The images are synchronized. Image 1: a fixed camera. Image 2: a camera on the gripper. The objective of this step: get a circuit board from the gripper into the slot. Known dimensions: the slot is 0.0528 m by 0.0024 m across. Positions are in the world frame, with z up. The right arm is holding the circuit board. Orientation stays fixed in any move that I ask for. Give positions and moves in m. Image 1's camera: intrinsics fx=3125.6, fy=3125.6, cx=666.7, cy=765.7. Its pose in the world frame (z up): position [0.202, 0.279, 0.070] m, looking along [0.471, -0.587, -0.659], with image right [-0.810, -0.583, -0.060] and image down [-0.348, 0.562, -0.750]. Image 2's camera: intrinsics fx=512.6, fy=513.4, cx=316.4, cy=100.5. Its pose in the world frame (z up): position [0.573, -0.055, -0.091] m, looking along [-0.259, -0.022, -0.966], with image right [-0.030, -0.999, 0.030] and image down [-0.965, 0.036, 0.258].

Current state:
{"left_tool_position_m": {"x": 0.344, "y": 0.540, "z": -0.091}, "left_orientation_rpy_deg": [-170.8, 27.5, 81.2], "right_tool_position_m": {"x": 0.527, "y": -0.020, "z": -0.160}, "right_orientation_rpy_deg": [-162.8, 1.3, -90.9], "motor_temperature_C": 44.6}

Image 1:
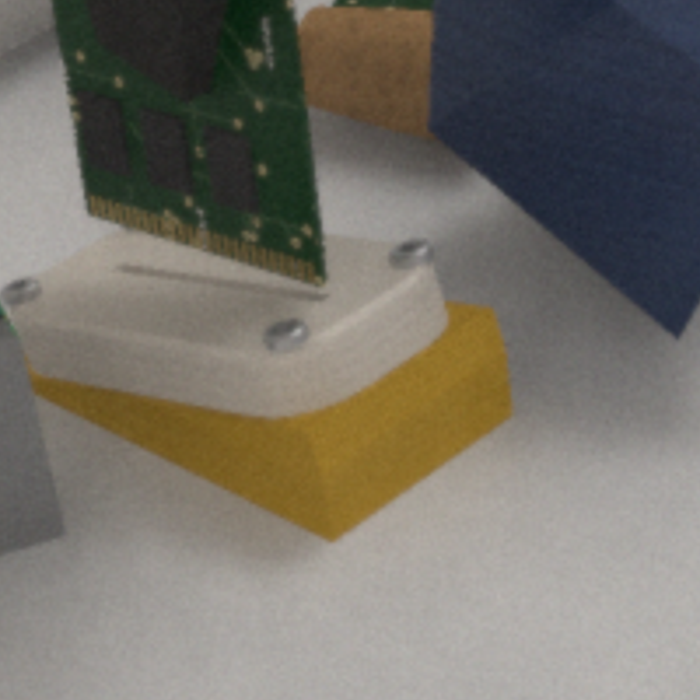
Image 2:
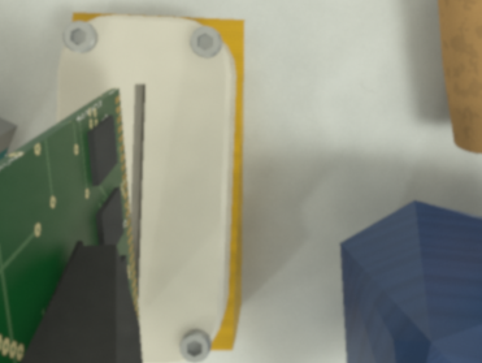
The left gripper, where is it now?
{"x": 0.344, "y": 0.540, "z": -0.091}

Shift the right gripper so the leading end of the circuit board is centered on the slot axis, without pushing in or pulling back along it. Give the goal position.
{"x": 0.527, "y": -0.020, "z": -0.160}

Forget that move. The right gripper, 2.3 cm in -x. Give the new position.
{"x": 0.504, "y": -0.020, "z": -0.160}
